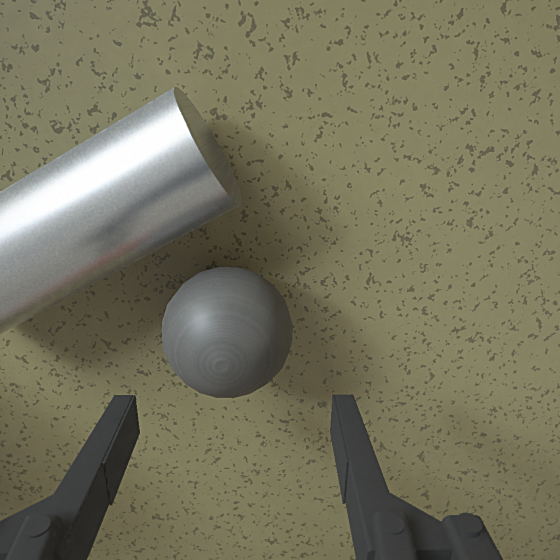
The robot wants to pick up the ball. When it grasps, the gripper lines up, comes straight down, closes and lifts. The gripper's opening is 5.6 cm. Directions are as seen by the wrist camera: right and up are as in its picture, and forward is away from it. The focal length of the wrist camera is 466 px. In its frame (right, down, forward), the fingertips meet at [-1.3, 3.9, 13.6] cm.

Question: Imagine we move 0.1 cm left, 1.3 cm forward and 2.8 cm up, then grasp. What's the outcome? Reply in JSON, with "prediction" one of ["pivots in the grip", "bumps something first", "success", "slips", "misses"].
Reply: {"prediction": "success"}
